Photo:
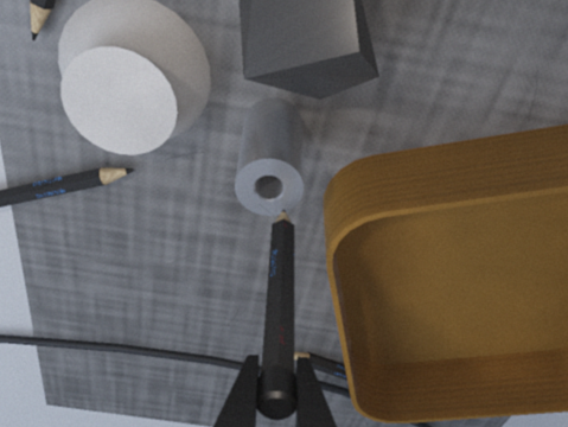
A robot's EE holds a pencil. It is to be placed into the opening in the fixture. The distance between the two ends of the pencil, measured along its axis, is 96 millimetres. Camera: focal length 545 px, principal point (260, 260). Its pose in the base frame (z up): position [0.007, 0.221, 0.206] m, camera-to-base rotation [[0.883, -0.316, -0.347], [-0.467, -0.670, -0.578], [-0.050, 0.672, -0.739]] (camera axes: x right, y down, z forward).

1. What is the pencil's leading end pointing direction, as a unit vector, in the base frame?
[-0.08, -0.16, -0.98]
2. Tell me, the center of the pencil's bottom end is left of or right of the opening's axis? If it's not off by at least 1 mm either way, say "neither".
right
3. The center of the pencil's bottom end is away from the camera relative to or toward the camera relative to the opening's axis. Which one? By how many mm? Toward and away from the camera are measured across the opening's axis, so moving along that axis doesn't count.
9.3 mm away
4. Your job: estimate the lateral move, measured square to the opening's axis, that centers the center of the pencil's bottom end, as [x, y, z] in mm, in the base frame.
[-0.4, 10.9, 0.0]
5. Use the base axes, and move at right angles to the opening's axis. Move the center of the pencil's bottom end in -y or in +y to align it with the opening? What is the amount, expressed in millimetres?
10.9 mm +y
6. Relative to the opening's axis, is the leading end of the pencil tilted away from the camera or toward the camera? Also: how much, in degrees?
10.1° away
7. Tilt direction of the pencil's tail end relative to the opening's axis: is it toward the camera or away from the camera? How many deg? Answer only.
10.1° toward
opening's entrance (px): (269, 188)
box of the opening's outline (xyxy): [254, 176, 283, 200]
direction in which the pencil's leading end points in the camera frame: [0.05, -0.53, 0.85]
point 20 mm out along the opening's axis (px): (266, 223)
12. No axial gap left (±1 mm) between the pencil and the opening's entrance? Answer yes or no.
yes
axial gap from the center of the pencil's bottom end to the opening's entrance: 0.2 mm
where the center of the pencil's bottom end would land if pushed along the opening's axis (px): (283, 210)
